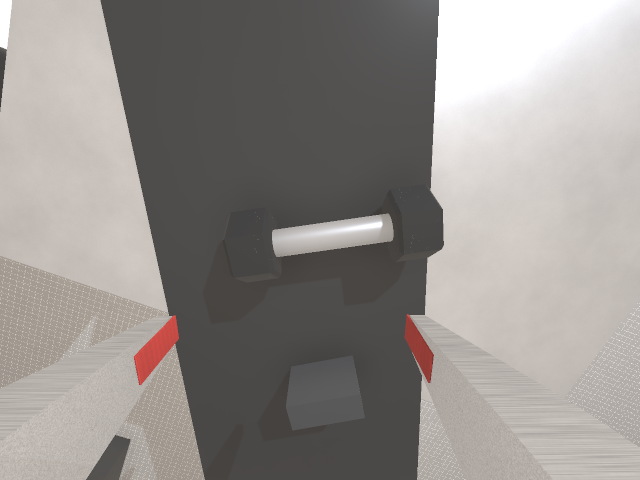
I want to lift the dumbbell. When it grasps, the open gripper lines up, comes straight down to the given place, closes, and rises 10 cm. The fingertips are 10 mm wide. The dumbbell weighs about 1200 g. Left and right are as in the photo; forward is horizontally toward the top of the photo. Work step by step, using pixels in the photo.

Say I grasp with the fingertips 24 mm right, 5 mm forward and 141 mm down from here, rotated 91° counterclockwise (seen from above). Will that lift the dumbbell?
Open fingertips: (331, 181) and (332, 280)
Their height above the table: 20 mm
Way in: clear.
The fingers overlap it by 20 mm from their tips.
Width at the pads: 25 mm
Once gripped, the pads press on it about 5° from head-on.
Weight: about 1200 g
Center of mass: (332, 235), 1 mm horizontally from the middle of where it's gripped
The pads can hold that.
Answer: Yes
